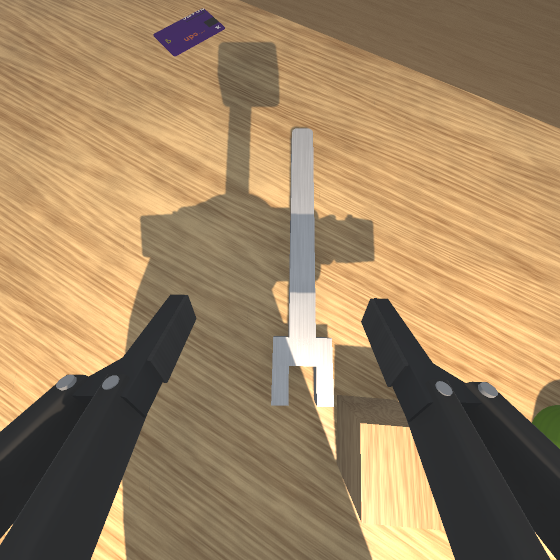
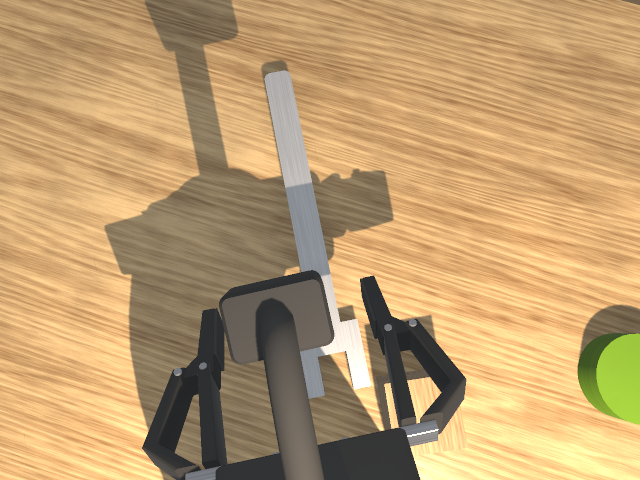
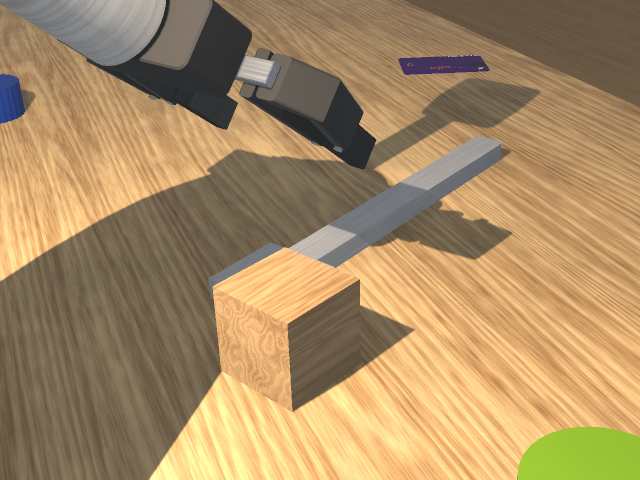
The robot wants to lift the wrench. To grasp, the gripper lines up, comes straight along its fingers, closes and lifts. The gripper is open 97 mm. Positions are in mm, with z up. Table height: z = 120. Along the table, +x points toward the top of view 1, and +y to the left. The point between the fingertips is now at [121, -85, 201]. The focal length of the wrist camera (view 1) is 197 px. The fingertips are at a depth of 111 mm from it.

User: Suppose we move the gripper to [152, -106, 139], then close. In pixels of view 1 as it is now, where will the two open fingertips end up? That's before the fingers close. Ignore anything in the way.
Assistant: [248, 278] and [355, 280]

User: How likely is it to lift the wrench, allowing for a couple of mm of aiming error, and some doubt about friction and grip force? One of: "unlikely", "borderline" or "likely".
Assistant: borderline

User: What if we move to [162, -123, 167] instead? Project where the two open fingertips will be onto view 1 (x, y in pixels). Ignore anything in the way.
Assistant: [265, 258] and [389, 261]

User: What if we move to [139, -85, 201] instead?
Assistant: [195, 276] and [362, 279]
